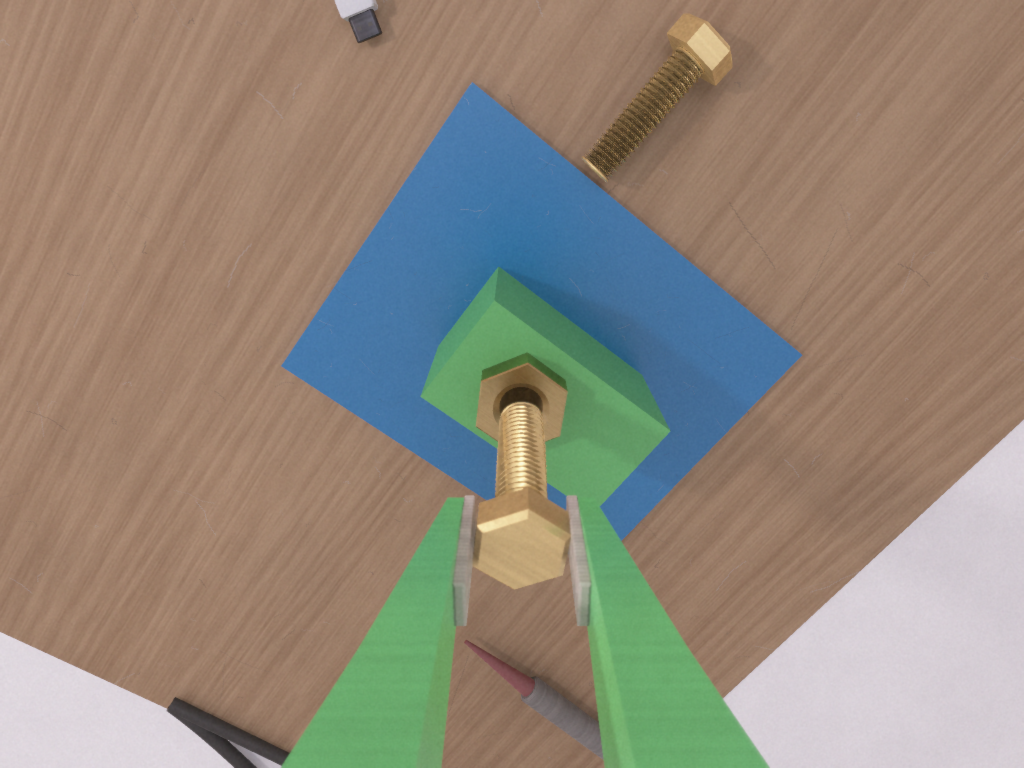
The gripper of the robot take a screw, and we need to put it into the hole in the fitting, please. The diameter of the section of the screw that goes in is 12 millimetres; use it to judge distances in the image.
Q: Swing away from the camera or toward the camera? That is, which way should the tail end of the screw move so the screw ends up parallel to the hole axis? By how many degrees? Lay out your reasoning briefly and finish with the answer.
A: Tip at [521, 419]
50 mm back along its center line: [520, 553]
If it were straight, that would be at [523, 526]
The difference has a component of 28.8 px away from the camera
At about 4.3 px/mm, that's 28.8 / 4.3 = 6.7 mm
Its tail end leans asin(6.7 / 50) = 8° that way, so its tip points toward the camera
Final answer: 8° toward
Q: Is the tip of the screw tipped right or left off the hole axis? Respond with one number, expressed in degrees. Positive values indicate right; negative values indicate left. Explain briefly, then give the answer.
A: Tip at [521, 419]
50 mm back along its center line: [520, 553]
If it were straight, that would be at [523, 526]
The difference has a component of 3.5 px left
At about 5.09 px/mm, that's 3.5 / 5.09 = 0.7 mm
Its tail end leans asin(0.7 / 50) = 1° that way, so its tip points right
Final answer: 1
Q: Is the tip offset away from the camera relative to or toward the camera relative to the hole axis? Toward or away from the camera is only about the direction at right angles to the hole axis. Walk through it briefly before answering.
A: Tip at [521, 419], hole at [521, 409]
Gap along the axis ≈ 10.8 mm
Pushed straight in, it lands at [521, 403]
Its miss has a component of 5.8 px toward the camera
Scale that way ≈ 3.28 px/mm
Offset = 5.8 / 3.28 = 1.8 mm
Final answer: toward
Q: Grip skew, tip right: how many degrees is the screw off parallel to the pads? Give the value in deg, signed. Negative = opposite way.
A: 1
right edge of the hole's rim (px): [543, 409]
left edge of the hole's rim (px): [499, 410]
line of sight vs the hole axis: 24°
